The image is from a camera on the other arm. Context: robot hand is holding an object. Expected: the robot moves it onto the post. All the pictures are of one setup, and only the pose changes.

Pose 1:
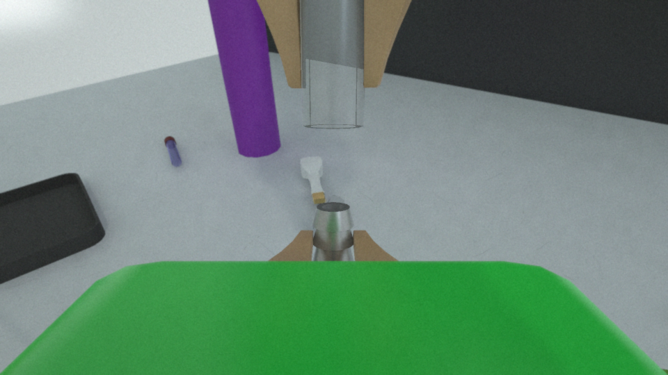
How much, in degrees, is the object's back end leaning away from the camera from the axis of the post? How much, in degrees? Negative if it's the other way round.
0
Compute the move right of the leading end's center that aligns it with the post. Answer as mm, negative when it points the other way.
0
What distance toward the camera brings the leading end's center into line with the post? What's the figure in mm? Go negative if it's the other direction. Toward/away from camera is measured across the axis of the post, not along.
0

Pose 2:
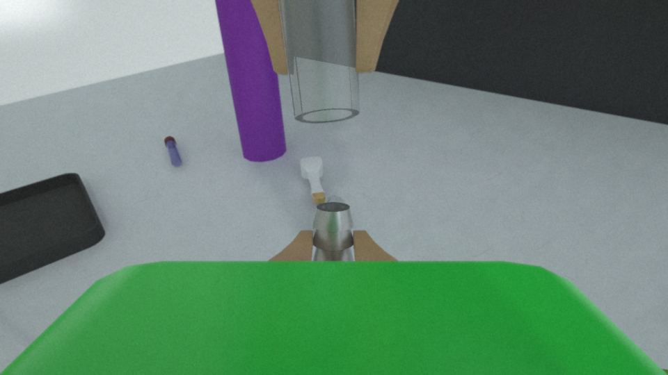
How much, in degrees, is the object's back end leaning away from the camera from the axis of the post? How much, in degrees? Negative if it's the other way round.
-10
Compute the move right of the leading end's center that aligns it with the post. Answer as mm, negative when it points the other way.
+2
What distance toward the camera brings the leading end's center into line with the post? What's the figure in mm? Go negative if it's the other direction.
-8

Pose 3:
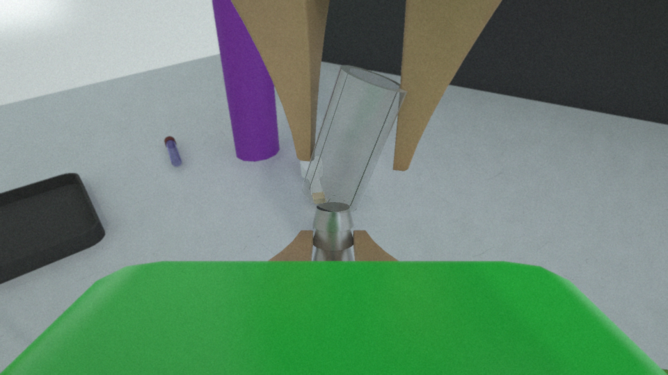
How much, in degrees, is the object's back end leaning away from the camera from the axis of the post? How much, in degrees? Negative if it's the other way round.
-15
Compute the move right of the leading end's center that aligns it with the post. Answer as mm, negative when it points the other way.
+1
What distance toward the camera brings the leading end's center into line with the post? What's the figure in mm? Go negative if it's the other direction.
-3
